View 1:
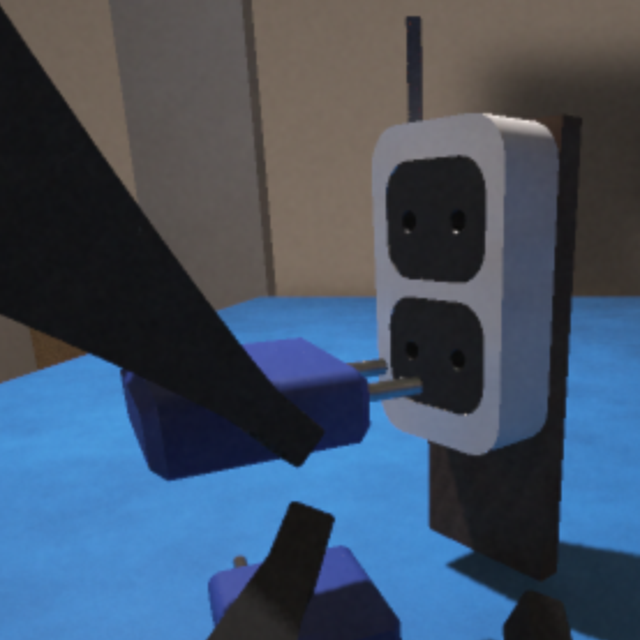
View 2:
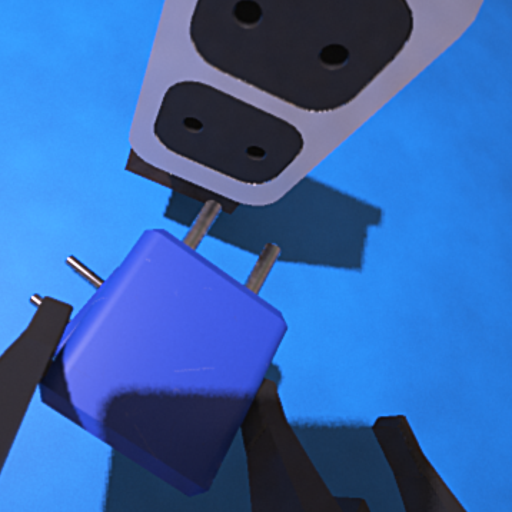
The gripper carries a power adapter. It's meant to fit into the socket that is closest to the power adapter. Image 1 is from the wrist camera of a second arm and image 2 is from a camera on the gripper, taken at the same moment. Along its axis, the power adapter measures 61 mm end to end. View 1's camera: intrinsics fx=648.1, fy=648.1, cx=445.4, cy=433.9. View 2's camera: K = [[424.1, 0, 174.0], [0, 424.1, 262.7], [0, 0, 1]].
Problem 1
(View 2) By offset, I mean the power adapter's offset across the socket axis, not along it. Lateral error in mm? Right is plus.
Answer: 11.8 mm
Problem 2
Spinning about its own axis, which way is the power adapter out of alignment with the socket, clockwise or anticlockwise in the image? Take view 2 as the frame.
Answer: It's out clockwise.
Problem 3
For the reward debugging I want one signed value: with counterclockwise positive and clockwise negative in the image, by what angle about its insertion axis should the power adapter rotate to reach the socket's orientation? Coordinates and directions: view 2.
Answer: 3°
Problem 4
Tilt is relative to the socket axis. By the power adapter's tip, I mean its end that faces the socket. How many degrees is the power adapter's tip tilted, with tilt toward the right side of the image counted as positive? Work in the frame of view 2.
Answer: 13°
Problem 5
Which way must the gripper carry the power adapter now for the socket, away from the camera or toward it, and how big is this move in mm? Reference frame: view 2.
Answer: Toward the camera, 3.0 mm.
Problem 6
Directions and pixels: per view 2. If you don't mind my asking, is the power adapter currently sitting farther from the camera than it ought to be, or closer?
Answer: farther
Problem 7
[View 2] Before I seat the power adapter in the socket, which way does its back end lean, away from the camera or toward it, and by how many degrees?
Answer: Toward the camera, by 2 degrees.
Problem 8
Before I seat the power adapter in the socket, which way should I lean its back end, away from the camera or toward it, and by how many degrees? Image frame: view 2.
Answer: Away from the camera, by 2 degrees.
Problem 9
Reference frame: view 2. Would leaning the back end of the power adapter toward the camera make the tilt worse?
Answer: Yes
